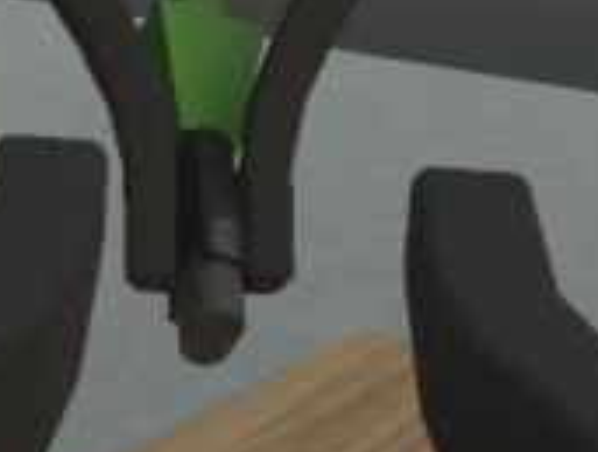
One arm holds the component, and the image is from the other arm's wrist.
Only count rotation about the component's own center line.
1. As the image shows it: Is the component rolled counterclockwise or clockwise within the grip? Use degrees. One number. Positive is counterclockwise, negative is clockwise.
-21
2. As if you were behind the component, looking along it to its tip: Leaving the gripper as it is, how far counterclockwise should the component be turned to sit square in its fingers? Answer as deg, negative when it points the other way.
-21
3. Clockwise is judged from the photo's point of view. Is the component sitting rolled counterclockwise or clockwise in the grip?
Clockwise
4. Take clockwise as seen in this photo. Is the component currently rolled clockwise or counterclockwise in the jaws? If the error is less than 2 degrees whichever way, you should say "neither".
Clockwise
